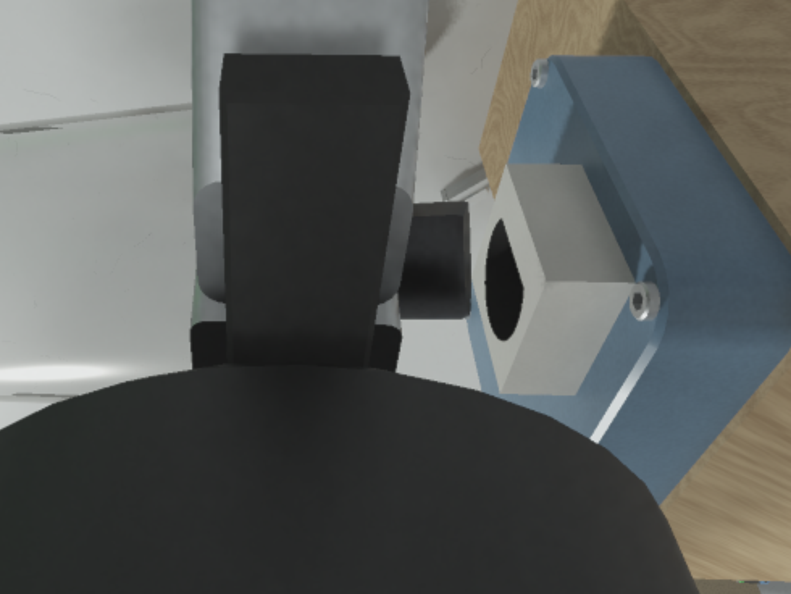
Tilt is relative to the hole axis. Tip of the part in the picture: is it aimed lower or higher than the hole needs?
higher

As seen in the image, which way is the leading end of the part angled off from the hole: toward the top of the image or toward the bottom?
top

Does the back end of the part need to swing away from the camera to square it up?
No

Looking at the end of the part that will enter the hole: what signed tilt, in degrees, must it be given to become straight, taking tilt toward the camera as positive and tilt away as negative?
-18°

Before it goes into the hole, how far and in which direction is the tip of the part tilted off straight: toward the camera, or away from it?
18° toward the camera

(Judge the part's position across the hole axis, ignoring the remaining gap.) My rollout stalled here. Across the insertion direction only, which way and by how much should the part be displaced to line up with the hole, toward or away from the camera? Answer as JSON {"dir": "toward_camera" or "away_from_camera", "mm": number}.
{"dir": "away_from_camera", "mm": 29.4}

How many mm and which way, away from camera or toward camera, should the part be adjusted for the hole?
29.4 mm away from the camera.

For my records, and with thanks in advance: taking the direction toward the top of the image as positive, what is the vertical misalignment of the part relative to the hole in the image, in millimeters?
+5.0 mm

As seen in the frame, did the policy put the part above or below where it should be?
Above
